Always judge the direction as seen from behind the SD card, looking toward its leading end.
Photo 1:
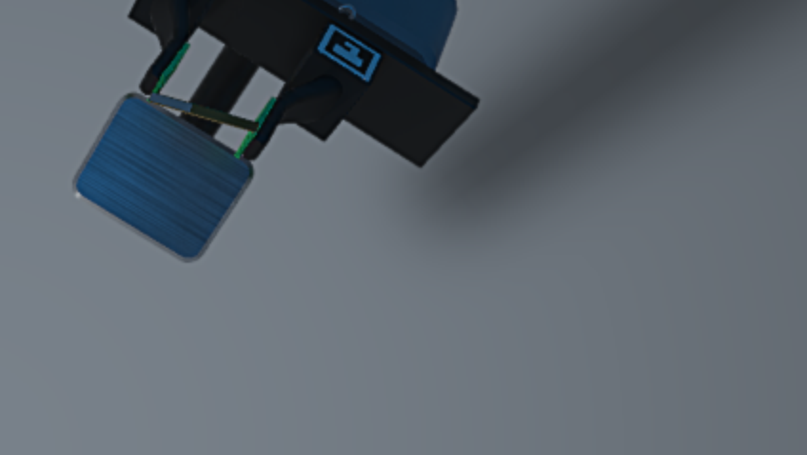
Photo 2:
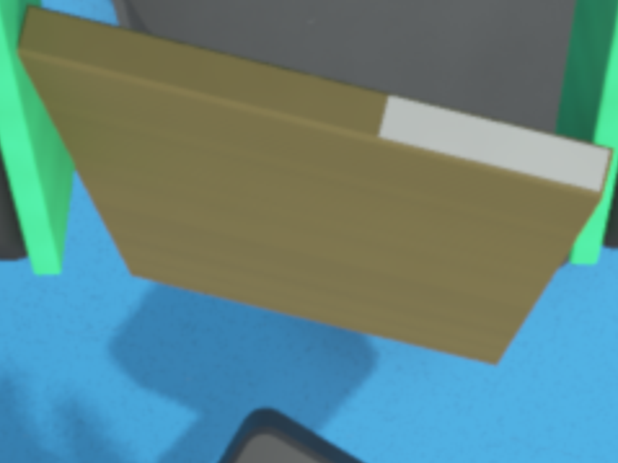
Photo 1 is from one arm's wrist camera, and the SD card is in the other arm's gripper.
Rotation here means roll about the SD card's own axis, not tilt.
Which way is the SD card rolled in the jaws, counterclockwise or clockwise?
clockwise
